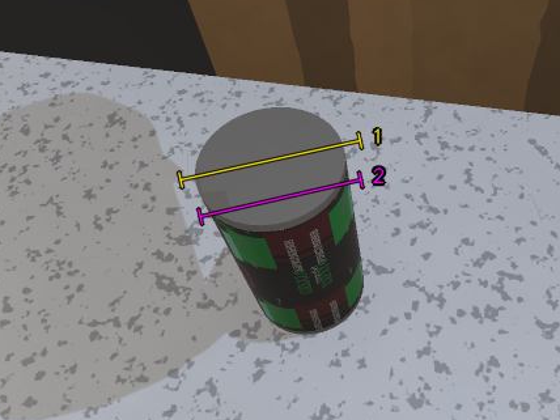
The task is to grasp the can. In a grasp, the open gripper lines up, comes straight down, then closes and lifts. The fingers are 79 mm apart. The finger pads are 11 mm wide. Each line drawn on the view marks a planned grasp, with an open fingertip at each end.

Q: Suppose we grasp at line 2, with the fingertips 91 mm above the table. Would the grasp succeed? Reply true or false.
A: true
